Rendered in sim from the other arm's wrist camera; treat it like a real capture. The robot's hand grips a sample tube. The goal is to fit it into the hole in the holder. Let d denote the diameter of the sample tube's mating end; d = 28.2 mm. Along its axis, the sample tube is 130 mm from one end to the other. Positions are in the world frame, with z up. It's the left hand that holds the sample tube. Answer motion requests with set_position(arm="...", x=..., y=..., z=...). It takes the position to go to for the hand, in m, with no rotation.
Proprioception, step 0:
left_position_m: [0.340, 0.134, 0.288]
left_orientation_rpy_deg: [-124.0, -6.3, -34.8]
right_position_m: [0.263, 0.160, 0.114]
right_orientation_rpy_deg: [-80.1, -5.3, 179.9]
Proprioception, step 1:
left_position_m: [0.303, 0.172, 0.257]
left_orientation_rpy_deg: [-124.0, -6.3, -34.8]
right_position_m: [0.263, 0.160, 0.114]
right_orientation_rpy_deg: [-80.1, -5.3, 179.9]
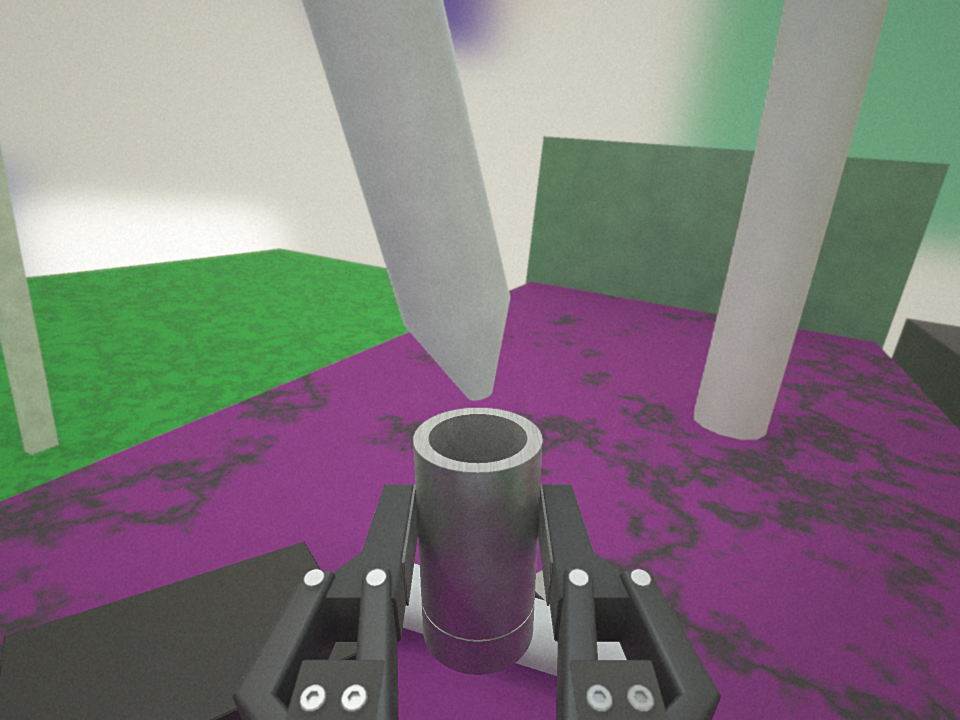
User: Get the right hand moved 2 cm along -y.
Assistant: set_position(arm="right", x=0.263, y=0.140, z=0.114)
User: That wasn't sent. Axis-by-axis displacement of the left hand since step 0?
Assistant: [-0.037, 0.038, -0.031]
